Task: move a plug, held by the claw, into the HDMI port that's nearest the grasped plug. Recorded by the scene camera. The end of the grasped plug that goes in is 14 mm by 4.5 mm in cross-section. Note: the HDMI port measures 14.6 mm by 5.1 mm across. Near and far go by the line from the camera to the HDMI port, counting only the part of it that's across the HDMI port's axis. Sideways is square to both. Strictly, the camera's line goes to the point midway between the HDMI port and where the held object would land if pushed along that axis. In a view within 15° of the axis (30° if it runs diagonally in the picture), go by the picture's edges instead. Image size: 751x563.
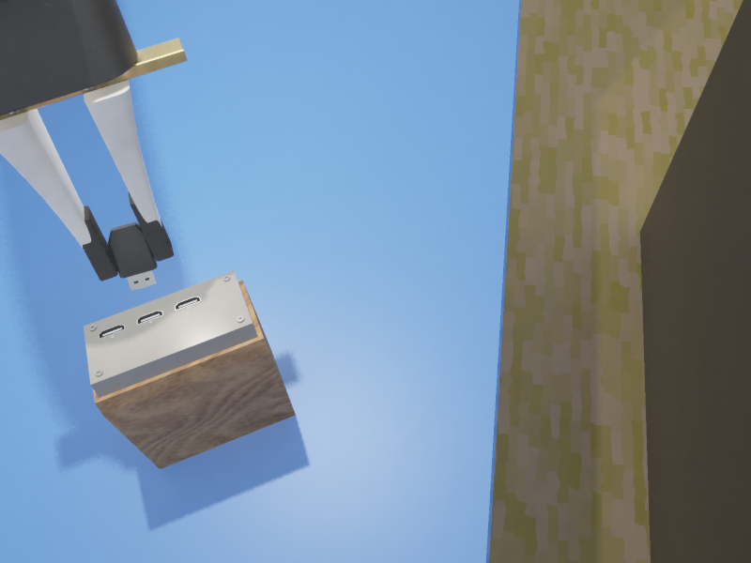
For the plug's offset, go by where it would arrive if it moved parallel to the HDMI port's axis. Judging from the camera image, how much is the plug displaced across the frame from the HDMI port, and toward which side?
5.0 mm toward the right
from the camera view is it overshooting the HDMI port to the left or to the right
to the right
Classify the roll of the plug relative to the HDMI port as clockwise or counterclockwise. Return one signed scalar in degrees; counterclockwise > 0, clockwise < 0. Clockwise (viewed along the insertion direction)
-1
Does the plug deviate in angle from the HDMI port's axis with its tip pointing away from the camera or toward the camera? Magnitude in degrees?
19° toward
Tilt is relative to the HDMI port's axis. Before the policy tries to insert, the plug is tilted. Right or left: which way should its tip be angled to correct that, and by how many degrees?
Right, 8 degrees
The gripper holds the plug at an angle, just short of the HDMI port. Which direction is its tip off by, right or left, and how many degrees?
Left, 8 degrees
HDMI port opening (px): (149, 316)
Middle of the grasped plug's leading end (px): (144, 286)
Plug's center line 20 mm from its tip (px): (132, 253)
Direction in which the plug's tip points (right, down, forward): [0.21, 0.90, 0.38]
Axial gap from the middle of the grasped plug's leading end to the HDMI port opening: 22.8 mm
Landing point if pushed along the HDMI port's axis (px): (158, 314)
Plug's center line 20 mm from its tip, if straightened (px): (130, 259)
